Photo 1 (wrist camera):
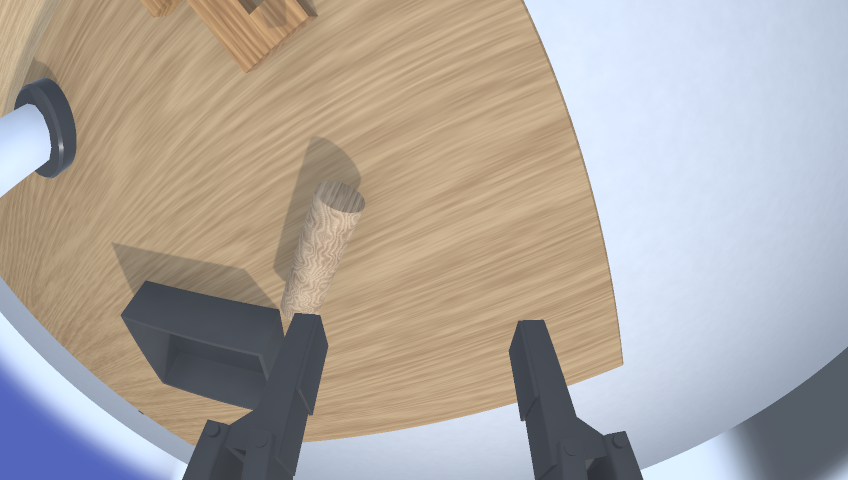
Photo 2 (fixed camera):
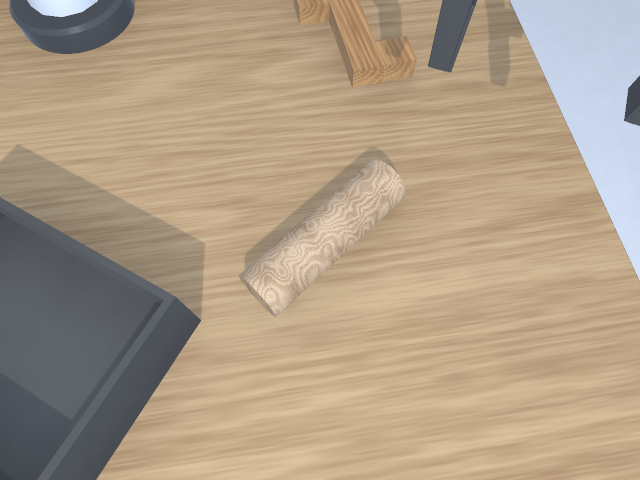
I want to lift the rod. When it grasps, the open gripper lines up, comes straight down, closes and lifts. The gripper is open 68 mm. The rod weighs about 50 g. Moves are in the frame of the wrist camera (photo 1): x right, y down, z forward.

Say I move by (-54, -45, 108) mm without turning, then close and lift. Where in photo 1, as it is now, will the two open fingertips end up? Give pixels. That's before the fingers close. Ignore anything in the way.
(291, 222) and (389, 224)

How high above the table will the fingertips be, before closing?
5 mm

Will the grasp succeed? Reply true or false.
true
